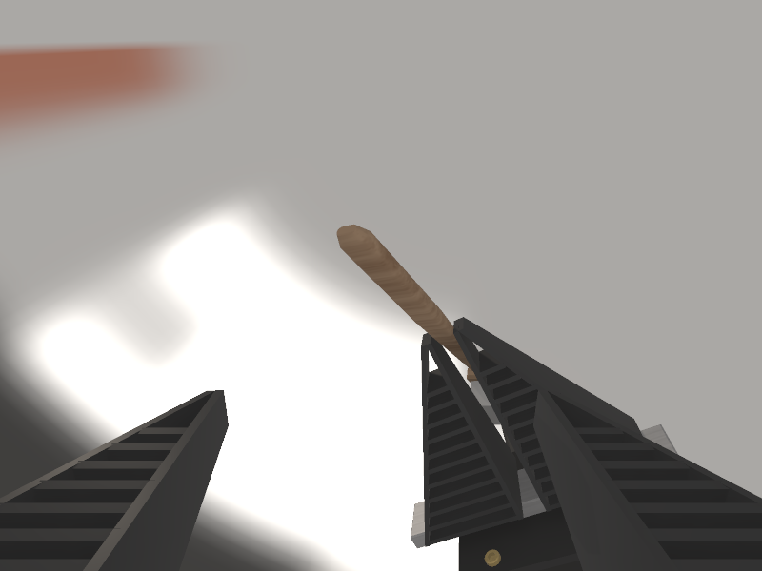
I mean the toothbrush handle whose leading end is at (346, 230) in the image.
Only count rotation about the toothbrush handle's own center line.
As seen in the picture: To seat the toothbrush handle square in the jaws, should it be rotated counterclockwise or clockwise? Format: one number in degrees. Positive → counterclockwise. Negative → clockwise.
21
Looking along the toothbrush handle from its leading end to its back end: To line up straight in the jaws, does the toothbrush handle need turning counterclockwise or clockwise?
Counterclockwise
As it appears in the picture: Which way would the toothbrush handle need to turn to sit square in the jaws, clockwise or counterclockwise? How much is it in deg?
Counterclockwise, 21 degrees
